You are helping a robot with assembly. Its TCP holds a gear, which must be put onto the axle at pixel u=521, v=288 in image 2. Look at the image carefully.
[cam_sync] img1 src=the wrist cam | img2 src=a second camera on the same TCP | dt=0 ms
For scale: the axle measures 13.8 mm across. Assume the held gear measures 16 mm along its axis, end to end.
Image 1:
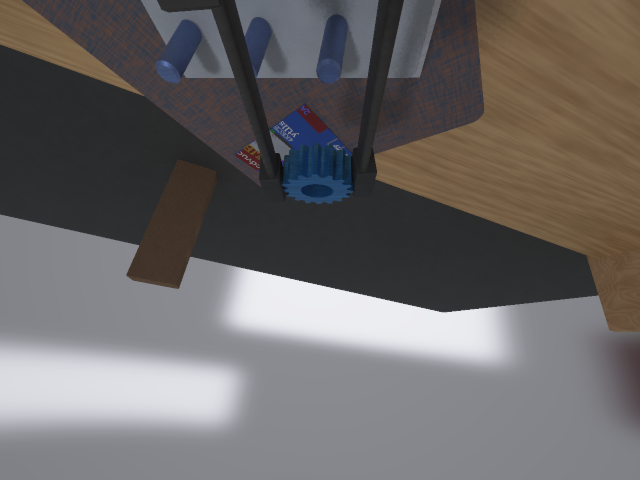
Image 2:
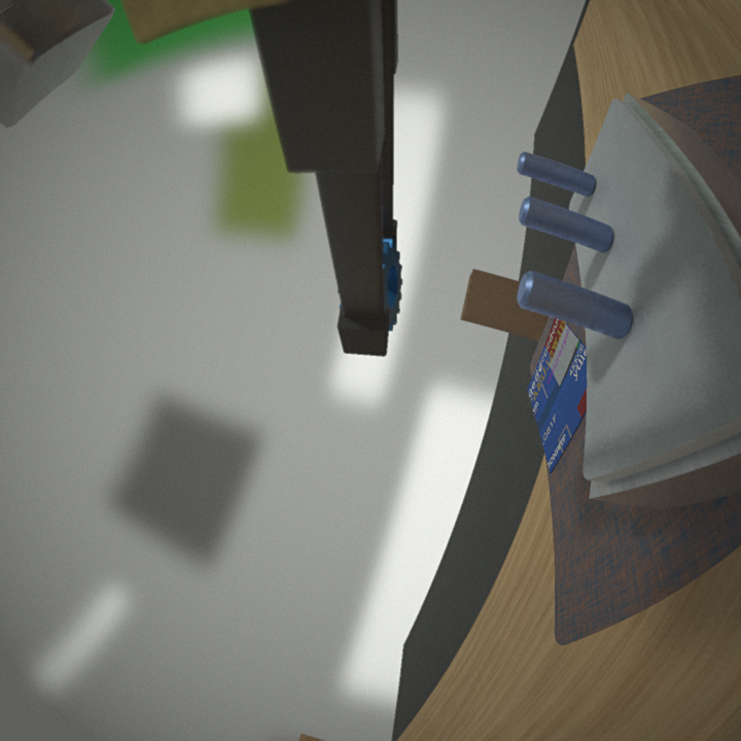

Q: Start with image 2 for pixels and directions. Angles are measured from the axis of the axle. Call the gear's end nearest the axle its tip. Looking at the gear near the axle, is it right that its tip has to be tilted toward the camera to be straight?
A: No

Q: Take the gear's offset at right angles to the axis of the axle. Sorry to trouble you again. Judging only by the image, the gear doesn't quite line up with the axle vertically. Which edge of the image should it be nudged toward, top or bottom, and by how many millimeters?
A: Top, 11 mm

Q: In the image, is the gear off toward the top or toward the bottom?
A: Bottom

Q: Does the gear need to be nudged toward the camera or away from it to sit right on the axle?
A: Toward it

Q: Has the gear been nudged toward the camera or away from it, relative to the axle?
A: Away from it

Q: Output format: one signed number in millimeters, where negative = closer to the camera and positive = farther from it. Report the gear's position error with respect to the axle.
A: 14

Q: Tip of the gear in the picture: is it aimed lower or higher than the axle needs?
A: higher

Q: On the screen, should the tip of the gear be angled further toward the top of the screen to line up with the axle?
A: No

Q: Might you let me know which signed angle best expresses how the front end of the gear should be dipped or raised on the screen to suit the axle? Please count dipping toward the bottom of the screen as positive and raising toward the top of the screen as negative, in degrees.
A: +10°
